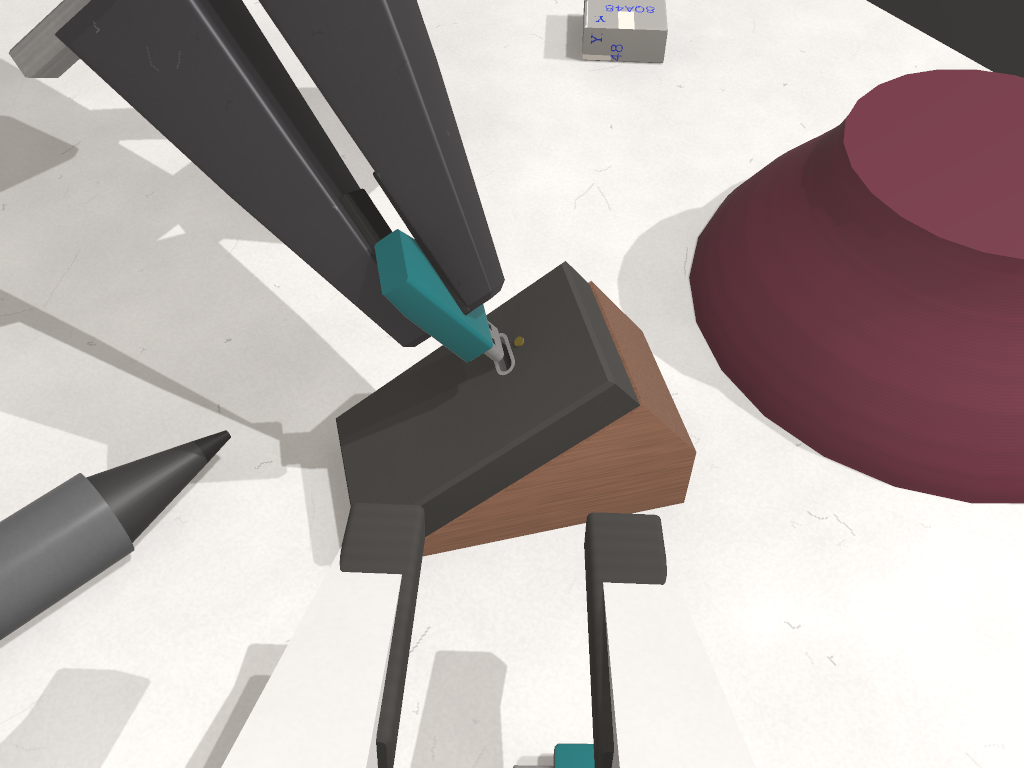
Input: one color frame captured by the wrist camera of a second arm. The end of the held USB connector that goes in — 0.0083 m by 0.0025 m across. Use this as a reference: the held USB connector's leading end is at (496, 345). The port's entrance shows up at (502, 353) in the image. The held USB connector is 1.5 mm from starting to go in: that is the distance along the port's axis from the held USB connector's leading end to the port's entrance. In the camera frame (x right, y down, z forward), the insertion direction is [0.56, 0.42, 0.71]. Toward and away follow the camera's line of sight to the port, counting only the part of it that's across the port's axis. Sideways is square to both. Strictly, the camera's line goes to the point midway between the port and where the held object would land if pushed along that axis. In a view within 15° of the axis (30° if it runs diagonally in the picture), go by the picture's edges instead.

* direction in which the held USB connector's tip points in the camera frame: [0.56, 0.42, 0.71]
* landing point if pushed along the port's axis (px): (500, 348)
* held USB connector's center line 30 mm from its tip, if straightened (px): (395, 264)

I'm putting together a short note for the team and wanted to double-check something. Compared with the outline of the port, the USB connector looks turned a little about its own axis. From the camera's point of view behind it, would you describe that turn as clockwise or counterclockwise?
Clockwise

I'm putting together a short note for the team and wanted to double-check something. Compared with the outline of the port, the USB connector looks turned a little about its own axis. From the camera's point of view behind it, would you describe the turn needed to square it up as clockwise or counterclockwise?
Counterclockwise

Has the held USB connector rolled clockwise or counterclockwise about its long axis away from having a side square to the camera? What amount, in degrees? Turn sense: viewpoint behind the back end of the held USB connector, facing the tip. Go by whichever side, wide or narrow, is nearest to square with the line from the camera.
clockwise, 28.1°

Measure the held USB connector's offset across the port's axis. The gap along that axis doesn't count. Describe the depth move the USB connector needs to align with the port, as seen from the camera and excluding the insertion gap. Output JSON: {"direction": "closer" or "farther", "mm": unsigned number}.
{"direction": "closer", "mm": 1.2}
